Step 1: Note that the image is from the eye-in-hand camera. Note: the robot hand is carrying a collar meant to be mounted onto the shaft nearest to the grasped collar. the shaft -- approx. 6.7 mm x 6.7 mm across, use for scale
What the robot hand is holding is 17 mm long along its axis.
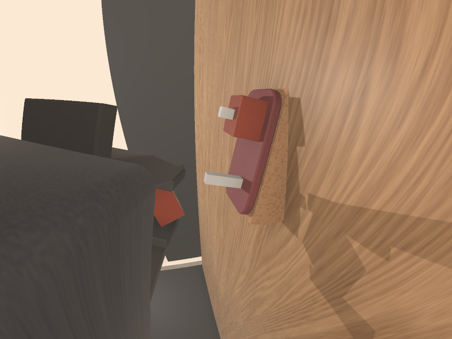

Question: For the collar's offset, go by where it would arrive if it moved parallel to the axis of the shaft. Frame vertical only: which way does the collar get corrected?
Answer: Toward the top
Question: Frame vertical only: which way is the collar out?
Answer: Toward the bottom
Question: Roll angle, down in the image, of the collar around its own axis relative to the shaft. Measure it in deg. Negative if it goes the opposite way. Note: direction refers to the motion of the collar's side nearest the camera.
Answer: -6
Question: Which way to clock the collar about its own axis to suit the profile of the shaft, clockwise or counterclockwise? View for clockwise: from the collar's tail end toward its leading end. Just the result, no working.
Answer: clockwise
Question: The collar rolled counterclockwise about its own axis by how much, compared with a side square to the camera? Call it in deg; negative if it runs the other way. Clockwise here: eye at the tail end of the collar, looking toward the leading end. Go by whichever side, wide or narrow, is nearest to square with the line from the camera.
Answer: -19
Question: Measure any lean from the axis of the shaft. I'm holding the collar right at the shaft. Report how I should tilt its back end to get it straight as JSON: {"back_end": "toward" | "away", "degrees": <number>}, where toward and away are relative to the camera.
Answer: {"back_end": "toward", "degrees": 5}
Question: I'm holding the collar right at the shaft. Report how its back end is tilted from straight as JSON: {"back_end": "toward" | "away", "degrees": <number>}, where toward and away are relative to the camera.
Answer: {"back_end": "away", "degrees": 5}
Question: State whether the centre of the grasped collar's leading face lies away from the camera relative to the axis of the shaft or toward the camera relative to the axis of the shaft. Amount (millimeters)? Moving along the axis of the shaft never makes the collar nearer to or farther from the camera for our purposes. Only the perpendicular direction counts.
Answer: Unclear from this view: somewhere between 4.0 mm toward and 8.0 mm away. A closer look or another angle would help.
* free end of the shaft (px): [205, 177]
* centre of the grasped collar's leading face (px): [173, 192]
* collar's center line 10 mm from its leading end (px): [160, 199]
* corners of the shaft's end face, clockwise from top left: [205, 171], [207, 174], [205, 184], [203, 180]
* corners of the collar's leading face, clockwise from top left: [163, 171], [179, 201], [185, 215], [167, 181]
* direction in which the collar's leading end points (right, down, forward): [0.86, -0.45, 0.23]
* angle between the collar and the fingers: 72°
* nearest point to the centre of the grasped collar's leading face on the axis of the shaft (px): [176, 173]
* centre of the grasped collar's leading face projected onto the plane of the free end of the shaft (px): [201, 196]
